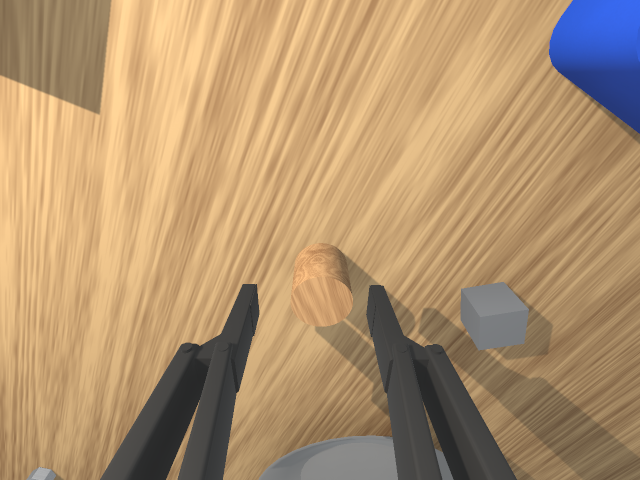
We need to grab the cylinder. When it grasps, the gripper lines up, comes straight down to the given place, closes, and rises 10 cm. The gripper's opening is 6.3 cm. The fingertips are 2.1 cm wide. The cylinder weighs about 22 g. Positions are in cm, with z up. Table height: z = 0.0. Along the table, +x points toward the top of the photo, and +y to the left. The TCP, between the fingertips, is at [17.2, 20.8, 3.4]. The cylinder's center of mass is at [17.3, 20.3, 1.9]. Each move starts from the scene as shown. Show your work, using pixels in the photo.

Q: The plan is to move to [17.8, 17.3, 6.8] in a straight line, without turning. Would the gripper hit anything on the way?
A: Path of the gripper's tip: [313, 299] to [385, 333]
Height above the table: 3.4 cm to 6.8 cm
Nothing is in the way.
Answer: No

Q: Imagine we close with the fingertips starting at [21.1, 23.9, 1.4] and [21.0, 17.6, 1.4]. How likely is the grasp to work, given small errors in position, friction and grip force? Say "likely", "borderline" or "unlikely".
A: Open fingertips: [257, 223] and [366, 224]
Their height above the table: 1.4 cm
Way in: clear.
Between the pads: nothing. They close 0.9 cm to the side of it.
Answer: unlikely

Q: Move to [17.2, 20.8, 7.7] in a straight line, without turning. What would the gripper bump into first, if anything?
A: Path of the gripper's tip: [313, 299] to [312, 359]
Height above the table: 3.4 cm to 7.7 cm
Nothing is in the way.
Answer: Nothing
